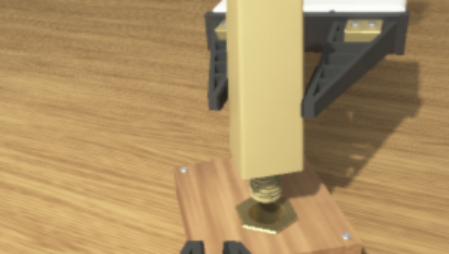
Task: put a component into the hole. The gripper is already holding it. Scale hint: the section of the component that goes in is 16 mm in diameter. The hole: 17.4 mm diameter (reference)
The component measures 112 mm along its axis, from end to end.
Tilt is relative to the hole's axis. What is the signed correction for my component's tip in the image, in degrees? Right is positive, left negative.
-2°
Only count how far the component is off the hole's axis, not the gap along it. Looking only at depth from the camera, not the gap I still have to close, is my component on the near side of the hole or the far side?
It's on the far side.
